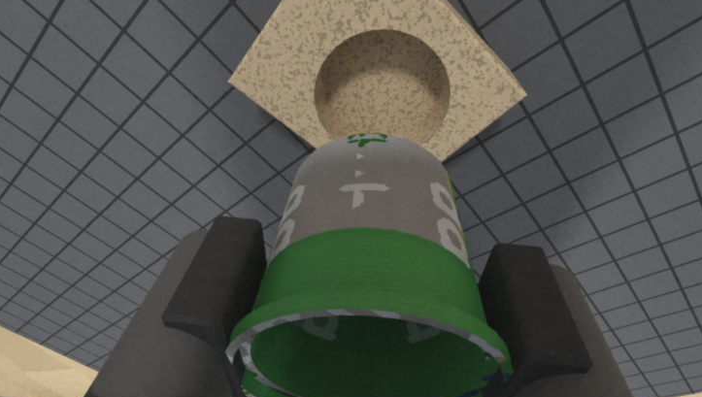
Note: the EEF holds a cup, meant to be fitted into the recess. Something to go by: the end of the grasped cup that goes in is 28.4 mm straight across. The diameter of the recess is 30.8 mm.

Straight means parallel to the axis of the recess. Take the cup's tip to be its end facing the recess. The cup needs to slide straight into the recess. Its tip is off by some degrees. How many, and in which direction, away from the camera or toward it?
4 degrees, toward the camera.

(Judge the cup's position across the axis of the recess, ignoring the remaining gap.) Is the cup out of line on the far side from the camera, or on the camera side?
On the far side from the camera, 7 mm.

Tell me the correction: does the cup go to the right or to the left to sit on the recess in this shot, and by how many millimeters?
To the right, 1 millimeter

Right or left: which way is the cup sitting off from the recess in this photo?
left

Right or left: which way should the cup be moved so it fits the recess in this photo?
right
